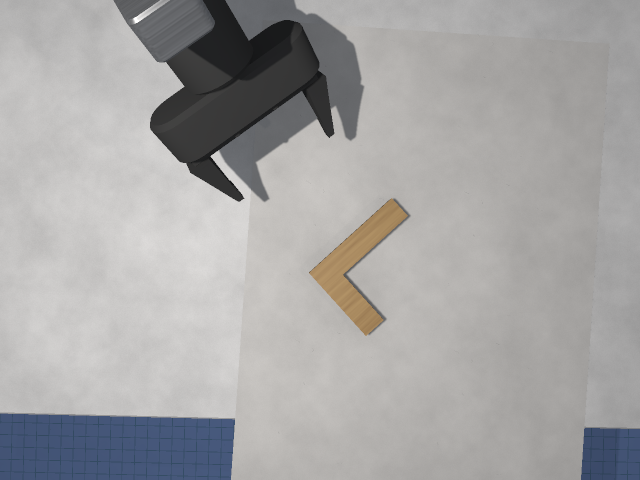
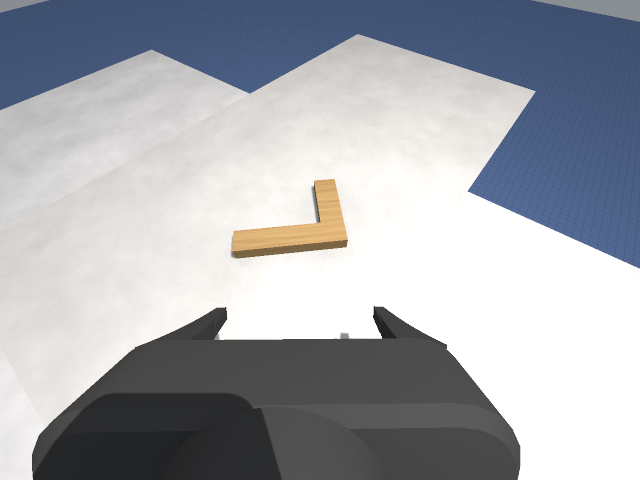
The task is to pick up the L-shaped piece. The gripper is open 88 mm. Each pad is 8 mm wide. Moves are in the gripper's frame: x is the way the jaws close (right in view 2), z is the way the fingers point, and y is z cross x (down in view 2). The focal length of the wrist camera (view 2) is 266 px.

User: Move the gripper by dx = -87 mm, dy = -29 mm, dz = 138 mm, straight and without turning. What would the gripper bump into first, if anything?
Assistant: The L-shaped piece
